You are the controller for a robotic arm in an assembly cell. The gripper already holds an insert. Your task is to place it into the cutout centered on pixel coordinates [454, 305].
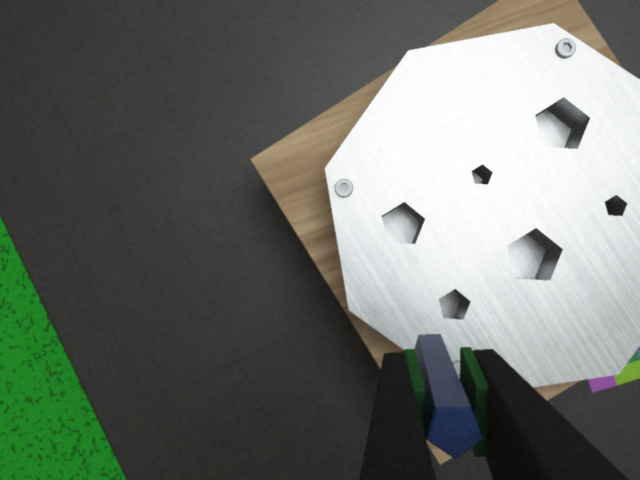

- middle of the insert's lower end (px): (430, 348)
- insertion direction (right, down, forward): [0.07, 0.03, 1.00]
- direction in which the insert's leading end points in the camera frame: [0.12, -0.05, 0.99]
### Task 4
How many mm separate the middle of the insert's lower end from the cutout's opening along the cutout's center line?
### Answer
Hard to tell from nearly end-on: about 34 to 55 mm. A side view would settle it.
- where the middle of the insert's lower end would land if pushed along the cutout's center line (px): (414, 327)
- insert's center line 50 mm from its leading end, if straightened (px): (464, 394)
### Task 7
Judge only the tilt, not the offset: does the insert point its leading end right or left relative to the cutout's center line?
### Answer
right
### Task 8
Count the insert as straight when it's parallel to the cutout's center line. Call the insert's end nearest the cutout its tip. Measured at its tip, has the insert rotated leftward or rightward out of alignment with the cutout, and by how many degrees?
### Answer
Rightward, 3°
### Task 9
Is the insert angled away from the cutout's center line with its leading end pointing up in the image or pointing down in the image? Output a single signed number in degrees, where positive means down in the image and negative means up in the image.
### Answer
-4
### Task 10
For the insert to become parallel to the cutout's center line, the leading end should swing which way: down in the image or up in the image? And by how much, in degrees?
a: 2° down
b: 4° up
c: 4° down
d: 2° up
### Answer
c
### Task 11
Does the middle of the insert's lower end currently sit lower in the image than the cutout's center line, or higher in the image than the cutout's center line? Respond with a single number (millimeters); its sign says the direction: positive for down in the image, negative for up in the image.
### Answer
+8
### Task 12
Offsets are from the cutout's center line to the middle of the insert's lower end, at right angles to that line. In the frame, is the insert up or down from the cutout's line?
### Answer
It's down from the line in the frame.
